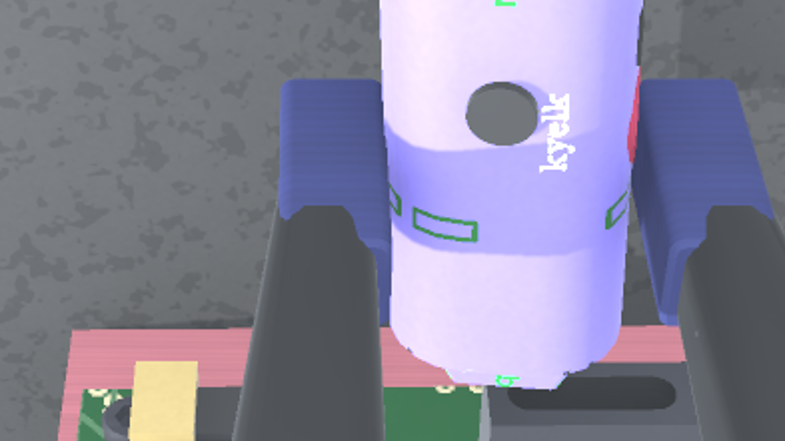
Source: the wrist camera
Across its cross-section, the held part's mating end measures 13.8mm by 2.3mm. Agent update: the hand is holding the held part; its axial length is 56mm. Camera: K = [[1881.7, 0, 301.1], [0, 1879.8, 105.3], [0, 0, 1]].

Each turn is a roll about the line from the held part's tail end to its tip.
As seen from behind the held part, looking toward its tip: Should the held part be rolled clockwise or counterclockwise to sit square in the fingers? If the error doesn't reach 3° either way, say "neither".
Counterclockwise
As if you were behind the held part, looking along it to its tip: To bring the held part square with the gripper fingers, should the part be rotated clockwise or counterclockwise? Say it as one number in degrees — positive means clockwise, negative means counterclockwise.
-9
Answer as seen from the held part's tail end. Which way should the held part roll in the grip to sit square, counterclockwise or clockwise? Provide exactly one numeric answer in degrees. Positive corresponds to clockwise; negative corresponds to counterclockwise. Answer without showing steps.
-9
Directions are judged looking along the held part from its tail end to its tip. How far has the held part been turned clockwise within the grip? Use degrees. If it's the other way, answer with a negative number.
9
